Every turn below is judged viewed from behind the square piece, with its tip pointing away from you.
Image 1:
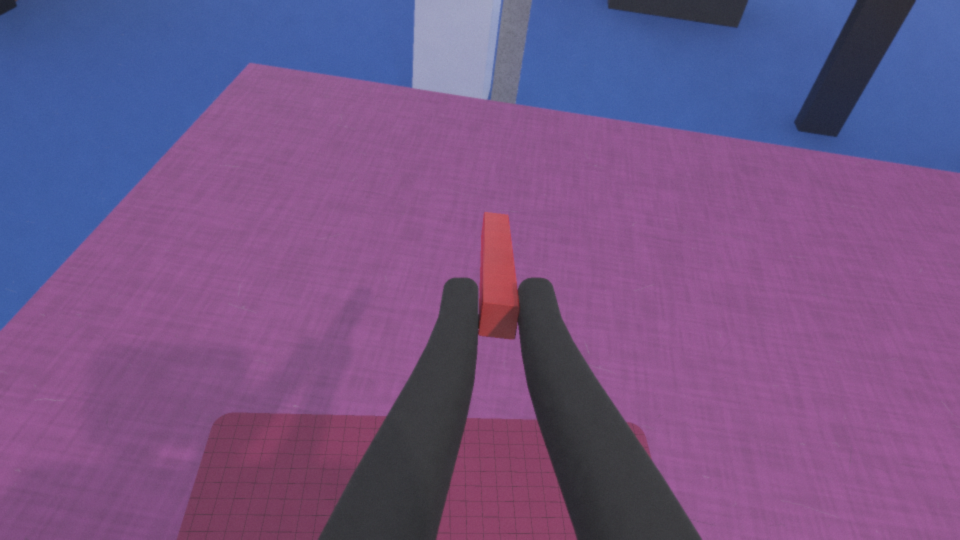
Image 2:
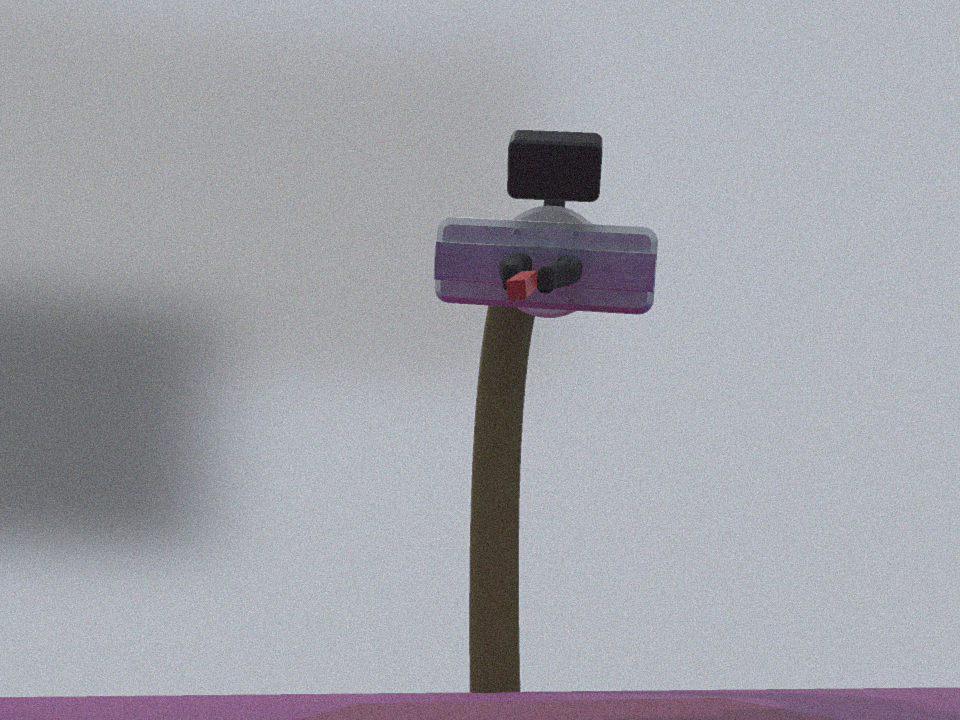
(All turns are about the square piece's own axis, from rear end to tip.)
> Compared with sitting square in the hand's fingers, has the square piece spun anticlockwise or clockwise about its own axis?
Clockwise
